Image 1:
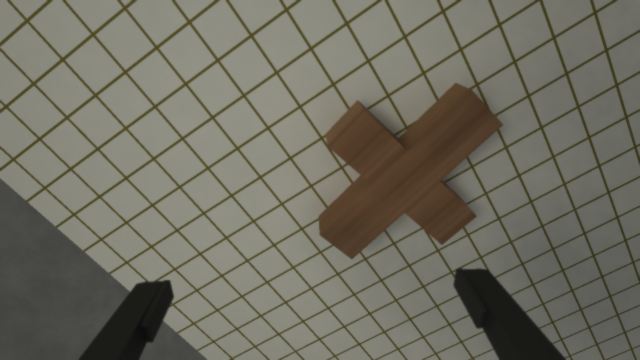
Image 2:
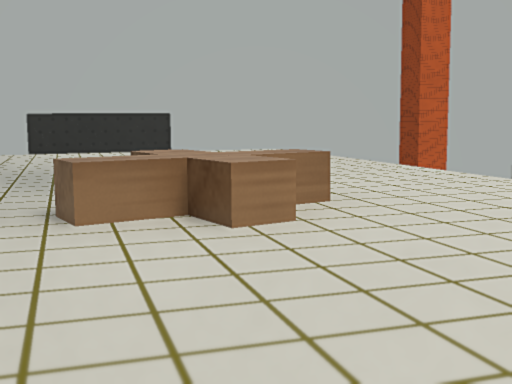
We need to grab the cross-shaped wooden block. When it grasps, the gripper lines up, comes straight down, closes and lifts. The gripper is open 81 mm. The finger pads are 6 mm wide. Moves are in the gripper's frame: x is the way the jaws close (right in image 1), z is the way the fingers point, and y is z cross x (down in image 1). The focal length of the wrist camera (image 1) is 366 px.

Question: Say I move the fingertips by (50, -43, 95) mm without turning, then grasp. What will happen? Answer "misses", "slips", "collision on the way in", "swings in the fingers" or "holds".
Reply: misses

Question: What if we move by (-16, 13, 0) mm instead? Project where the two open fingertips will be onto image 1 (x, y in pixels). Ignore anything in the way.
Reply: (125, 323) and (395, 312)

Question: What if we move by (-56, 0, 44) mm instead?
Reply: (64, 217) and (273, 210)

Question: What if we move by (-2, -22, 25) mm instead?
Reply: (178, 182) and (427, 173)

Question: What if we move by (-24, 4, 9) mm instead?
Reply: (105, 280) and (365, 270)

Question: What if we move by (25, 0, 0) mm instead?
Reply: (259, 284) and (537, 273)

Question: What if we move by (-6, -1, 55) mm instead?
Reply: (200, 196) and (391, 190)
